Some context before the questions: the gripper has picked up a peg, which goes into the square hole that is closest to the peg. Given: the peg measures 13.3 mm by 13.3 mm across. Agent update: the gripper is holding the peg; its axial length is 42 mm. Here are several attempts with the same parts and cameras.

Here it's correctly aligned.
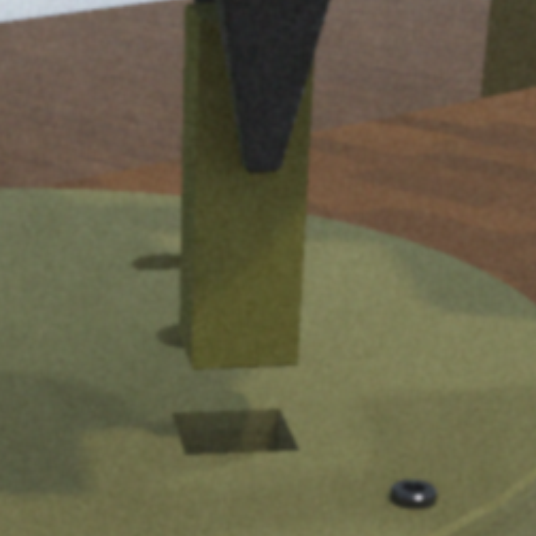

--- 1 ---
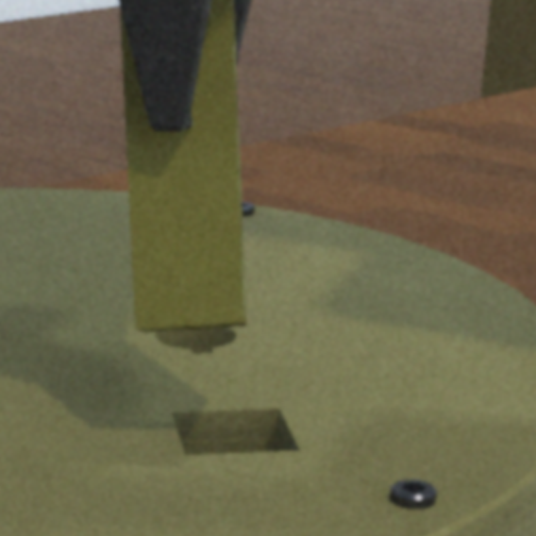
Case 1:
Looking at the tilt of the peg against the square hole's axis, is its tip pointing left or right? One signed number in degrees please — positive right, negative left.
4
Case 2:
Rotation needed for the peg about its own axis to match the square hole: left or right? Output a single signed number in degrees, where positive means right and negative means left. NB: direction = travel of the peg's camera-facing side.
10
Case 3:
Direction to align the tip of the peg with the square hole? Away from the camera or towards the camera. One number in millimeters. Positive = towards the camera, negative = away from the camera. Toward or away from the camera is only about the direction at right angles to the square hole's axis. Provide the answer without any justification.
-1.2
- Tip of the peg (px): (192, 328)
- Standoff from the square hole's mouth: 14.4 mm

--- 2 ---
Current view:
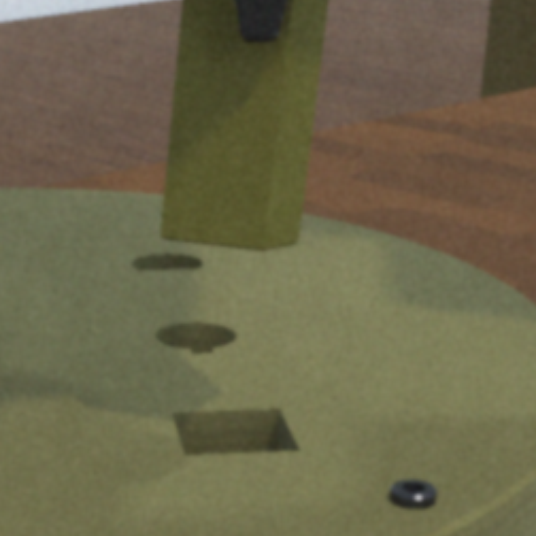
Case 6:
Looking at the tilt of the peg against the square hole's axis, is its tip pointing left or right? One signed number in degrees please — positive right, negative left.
-4
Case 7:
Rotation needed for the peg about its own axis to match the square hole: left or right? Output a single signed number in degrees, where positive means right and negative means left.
30
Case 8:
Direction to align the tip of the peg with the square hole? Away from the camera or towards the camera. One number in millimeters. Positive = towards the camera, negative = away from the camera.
-1.2
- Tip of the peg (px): (230, 241)
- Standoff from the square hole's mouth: 25.7 mm

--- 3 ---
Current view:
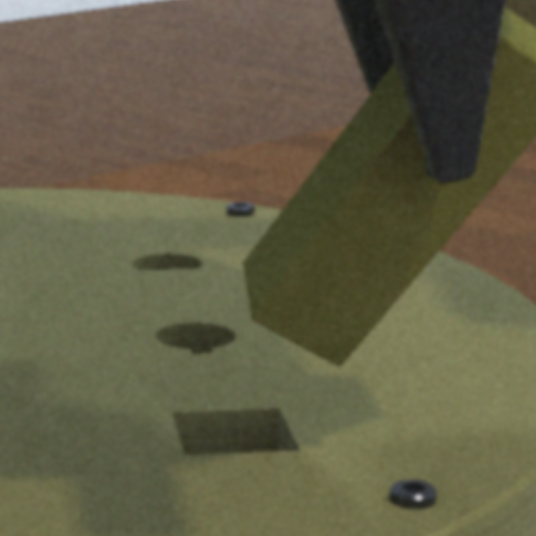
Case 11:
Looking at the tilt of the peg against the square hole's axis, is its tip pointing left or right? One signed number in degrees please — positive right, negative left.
-33
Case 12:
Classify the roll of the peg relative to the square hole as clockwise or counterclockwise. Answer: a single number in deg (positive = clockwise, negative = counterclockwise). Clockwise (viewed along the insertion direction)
0
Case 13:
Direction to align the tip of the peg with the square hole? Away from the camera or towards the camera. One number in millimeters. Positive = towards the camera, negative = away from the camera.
-4.1
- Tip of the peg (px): (289, 315)
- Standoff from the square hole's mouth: 17.2 mm

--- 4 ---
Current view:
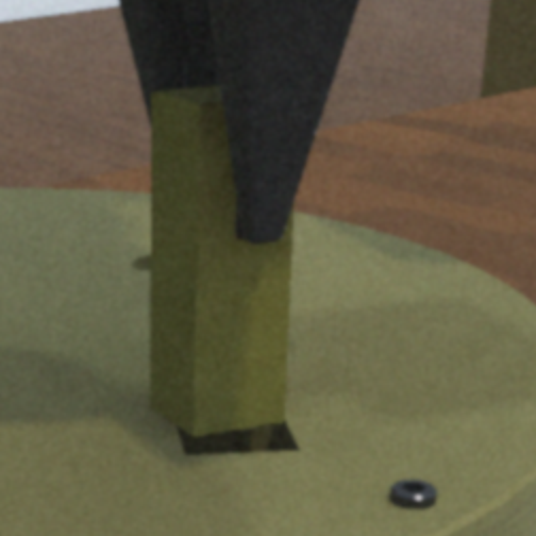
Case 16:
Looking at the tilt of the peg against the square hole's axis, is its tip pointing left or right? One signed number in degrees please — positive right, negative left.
0
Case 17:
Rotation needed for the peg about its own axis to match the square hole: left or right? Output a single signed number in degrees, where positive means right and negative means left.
-19
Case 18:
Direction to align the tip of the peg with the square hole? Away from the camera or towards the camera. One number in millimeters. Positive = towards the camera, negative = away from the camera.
3.7
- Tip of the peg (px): (216, 416)
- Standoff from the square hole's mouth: 0.6 mm

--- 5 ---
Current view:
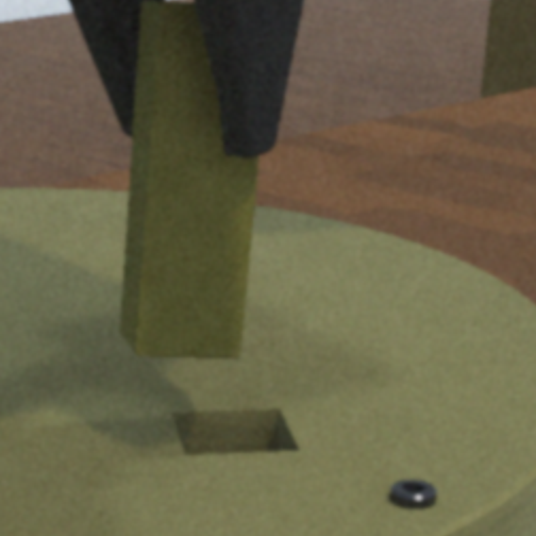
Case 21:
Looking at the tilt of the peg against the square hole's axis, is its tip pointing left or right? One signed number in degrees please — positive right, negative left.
-3
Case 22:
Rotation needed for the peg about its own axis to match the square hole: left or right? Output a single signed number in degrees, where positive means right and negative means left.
-4
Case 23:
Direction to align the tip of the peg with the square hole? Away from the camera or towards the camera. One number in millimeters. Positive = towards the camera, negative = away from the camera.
0.2
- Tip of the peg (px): (178, 346)
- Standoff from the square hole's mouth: 11.5 mm

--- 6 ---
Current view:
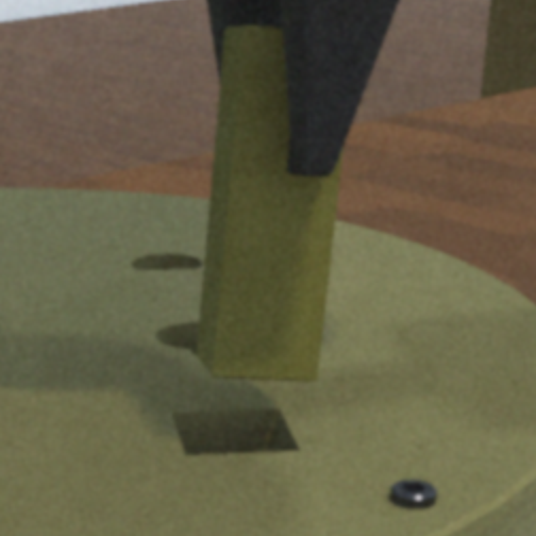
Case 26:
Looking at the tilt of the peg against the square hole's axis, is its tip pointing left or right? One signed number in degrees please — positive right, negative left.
-3
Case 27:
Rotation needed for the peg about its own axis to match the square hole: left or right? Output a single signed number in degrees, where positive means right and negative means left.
-1
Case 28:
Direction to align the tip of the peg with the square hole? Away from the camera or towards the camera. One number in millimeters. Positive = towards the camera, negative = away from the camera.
0.5
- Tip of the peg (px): (254, 370)
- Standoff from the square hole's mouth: 8.4 mm

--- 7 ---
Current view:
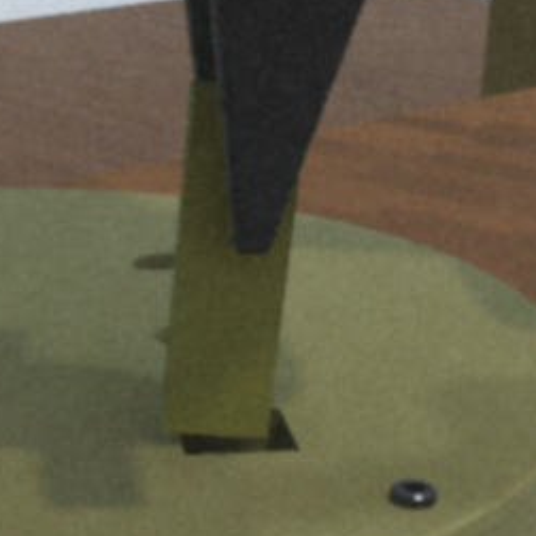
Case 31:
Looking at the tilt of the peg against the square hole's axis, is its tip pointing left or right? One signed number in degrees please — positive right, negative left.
-4
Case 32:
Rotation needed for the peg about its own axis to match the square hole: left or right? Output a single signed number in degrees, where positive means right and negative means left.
6
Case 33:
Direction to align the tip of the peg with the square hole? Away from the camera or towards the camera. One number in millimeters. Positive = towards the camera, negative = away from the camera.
0.5
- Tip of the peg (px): (212, 418)
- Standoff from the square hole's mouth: 1.5 mm
